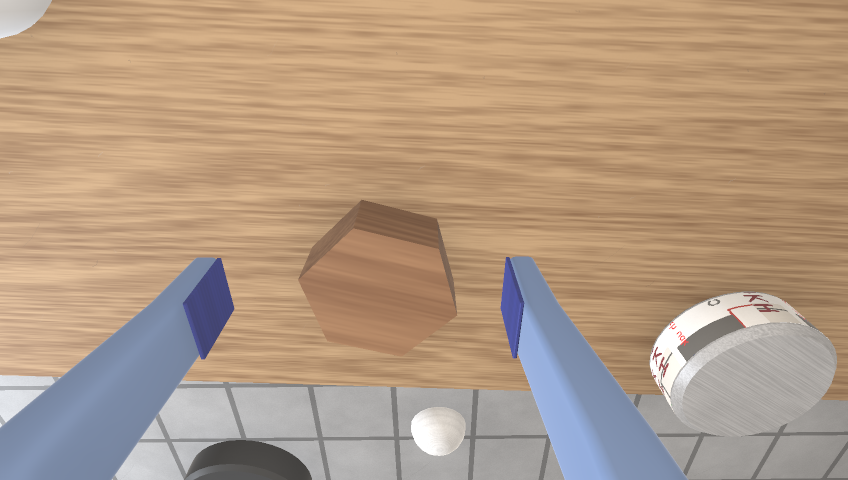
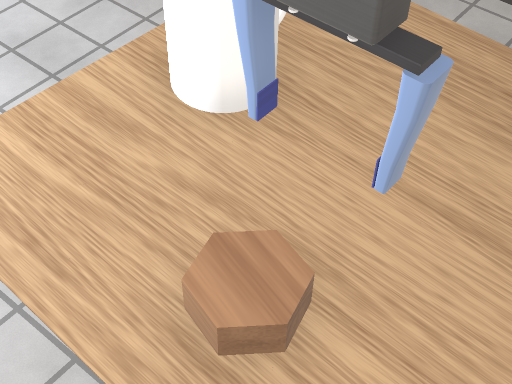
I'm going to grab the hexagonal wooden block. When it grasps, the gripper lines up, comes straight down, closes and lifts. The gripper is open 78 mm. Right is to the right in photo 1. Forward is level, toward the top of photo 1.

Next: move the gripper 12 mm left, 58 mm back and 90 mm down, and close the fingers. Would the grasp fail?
Yes

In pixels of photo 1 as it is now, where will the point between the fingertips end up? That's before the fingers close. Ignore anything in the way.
[368, 275]

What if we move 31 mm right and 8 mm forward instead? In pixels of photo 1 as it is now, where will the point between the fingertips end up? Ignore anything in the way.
[477, 259]

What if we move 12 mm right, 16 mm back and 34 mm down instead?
[411, 266]

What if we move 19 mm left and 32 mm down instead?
[322, 230]

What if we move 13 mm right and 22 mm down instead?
[412, 245]
